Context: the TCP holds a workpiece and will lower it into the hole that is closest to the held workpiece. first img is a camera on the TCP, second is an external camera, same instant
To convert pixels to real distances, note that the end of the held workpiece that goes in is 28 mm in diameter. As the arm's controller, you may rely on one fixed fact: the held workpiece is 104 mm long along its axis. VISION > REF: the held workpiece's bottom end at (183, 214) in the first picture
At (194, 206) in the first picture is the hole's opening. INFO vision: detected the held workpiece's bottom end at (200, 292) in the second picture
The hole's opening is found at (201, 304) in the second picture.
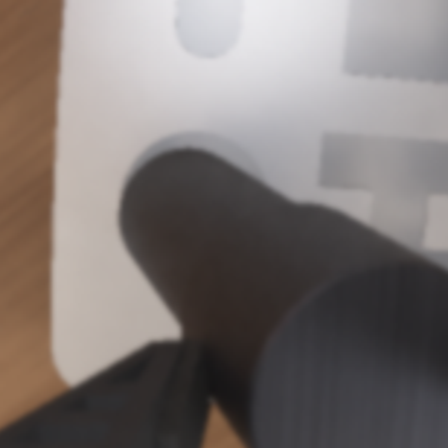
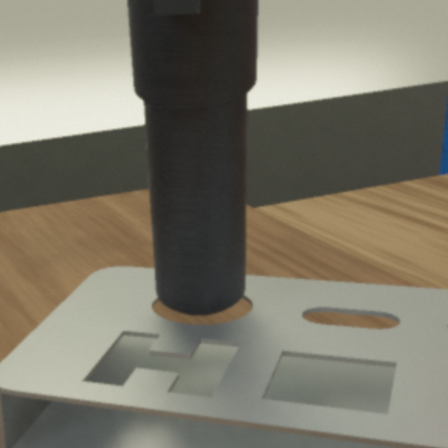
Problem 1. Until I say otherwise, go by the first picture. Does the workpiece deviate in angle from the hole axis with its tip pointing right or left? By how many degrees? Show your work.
Tip at (183, 214)
50 mm back along its center line: (251, 277)
If it were straight, that would be at (168, 288)
The difference has a component of 83.6 px right
At about 6.26 px/mm, that's 83.6 / 6.26 = 13.4 mm
Its rear end leans asin(13.4 / 50) = 16° that way, so its tip points left
So: left, 16°
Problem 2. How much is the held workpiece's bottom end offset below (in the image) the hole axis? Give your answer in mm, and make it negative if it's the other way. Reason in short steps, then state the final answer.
Tip at (183, 214), hole at (194, 206)
Gap along the axis ≈ 3.4 mm
Pushed straight in, it lands at (184, 210)
Its miss has a component of 3.6 px down in the image
Scale that way ≈ 4.7 px/mm
Offset = 3.6 / 4.7 = 0.8 mm
So: 0.8
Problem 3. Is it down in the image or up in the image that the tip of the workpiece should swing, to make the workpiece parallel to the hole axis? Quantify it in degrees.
up, 1°
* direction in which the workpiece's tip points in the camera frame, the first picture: [-0.43, -0.17, 0.89]
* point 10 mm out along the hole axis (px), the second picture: (201, 275)
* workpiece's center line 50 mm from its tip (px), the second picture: (196, 150)
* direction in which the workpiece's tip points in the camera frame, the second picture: [0.14, 0.77, 0.63]
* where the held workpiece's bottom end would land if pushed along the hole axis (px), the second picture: (200, 302)
